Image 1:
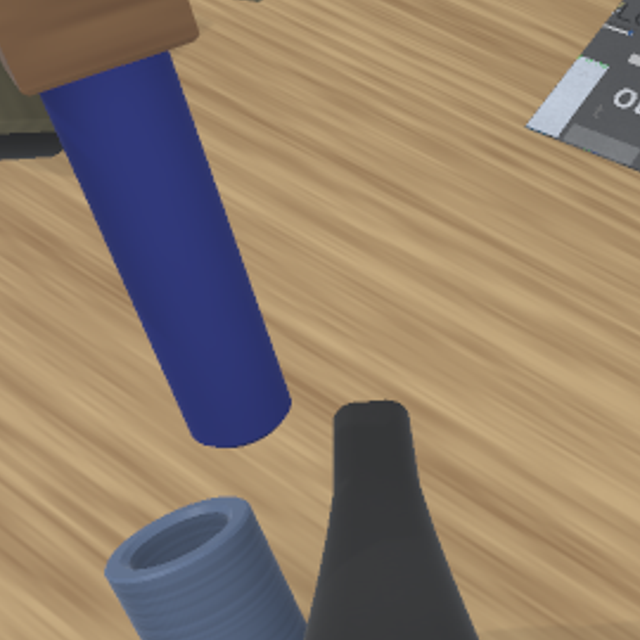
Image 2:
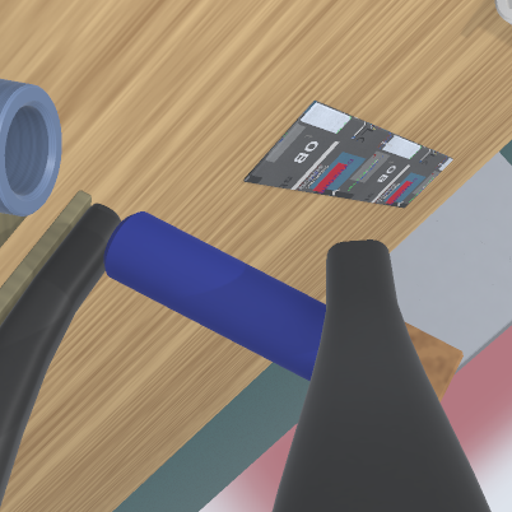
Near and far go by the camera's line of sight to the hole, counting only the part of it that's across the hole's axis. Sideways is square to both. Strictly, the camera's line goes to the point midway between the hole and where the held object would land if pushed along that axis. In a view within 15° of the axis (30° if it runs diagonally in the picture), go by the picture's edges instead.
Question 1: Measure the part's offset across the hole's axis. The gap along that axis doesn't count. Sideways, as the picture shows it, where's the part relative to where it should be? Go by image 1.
Too far right
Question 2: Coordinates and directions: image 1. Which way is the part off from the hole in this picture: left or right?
right
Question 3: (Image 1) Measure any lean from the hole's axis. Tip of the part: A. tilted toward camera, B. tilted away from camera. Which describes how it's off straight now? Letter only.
B
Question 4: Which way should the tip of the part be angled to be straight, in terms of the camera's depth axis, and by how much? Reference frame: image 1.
Toward the camera, 17.3°
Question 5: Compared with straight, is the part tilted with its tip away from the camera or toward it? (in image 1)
It's tilted with its tip away from the camera.
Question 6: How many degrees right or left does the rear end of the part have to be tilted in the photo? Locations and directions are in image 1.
1.6° left.
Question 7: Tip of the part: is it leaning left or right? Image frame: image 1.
Left.
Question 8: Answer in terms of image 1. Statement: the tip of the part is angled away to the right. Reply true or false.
false
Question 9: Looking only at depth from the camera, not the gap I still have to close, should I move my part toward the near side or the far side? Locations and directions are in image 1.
Toward the far side.
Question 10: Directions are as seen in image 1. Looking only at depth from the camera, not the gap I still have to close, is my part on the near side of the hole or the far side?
It's on the near side.
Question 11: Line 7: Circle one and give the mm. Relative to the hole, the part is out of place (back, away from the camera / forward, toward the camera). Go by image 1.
Forward, toward the camera, 6.7 mm
